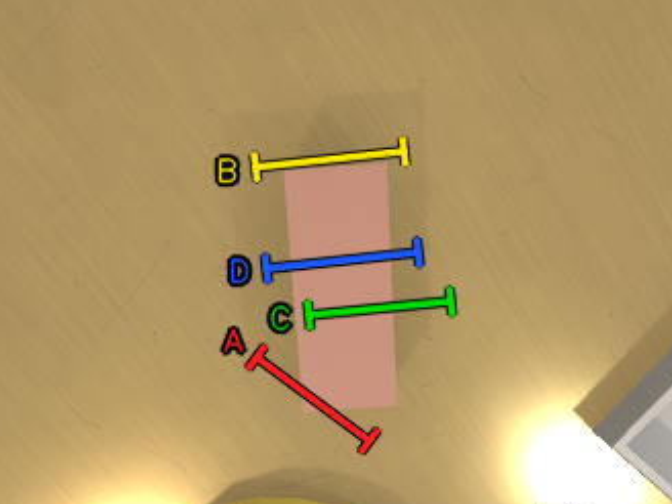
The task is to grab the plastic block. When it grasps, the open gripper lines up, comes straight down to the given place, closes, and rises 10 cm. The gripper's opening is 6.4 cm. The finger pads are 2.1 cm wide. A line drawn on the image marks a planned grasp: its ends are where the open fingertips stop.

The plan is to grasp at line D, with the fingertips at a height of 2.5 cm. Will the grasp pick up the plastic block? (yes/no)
yes
